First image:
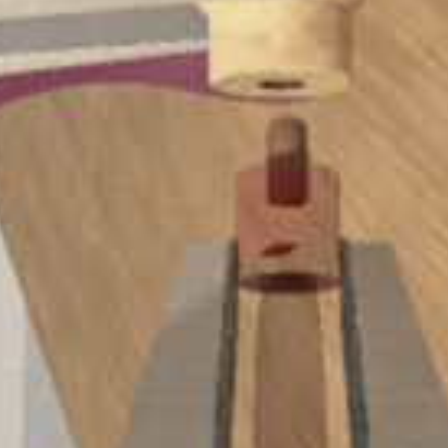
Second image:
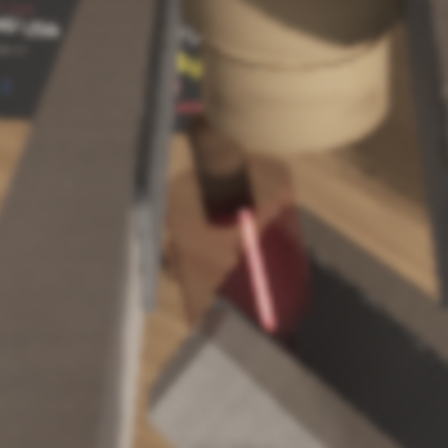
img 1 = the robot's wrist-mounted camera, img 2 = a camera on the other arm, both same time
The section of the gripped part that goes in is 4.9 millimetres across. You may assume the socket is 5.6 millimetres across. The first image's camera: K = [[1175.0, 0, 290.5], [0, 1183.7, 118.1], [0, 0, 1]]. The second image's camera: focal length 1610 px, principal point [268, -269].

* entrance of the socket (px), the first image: [281, 85]
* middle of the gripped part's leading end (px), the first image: [287, 122]
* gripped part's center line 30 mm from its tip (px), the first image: [289, 380]
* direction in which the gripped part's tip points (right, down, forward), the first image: [-0.01, -0.94, 0.35]
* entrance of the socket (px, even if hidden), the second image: [294, 106]
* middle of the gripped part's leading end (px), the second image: [210, 117]
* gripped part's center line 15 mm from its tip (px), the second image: [242, 266]
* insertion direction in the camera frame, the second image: [-0.02, -0.96, -0.26]
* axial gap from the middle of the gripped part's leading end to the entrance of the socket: 3 mm
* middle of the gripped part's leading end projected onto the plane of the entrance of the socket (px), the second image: [209, 88]
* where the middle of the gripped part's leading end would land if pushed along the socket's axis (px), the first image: [286, 98]
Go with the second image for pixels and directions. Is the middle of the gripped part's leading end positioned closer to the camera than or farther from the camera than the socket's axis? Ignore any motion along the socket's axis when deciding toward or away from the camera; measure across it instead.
farther
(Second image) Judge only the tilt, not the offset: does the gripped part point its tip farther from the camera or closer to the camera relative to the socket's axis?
farther
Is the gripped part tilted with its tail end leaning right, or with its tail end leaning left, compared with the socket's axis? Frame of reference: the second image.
right
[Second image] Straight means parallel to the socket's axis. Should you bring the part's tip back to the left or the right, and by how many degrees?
The right, 10°
